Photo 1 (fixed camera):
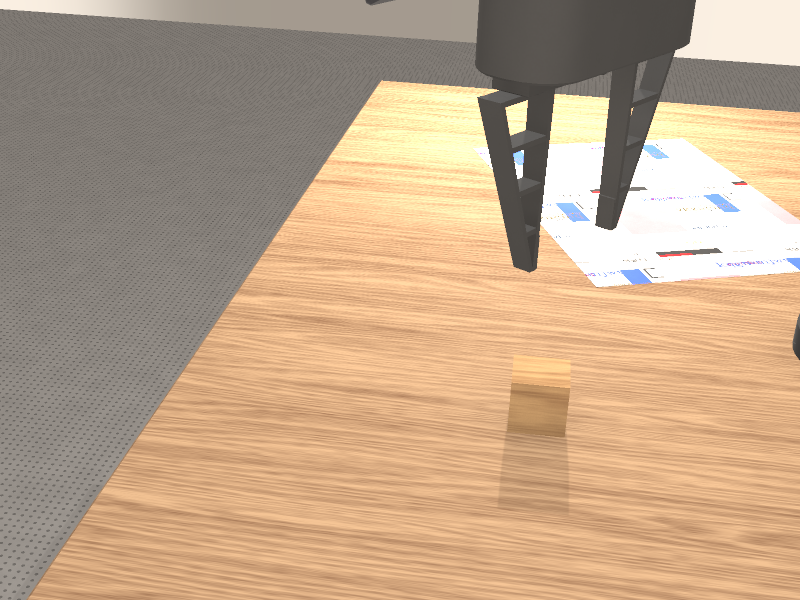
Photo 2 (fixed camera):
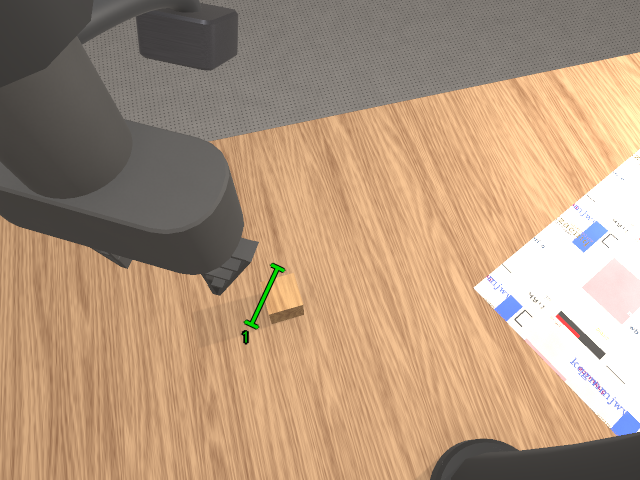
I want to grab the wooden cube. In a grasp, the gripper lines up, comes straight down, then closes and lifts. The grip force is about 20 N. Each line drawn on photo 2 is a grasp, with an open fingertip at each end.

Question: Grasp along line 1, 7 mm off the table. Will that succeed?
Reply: No
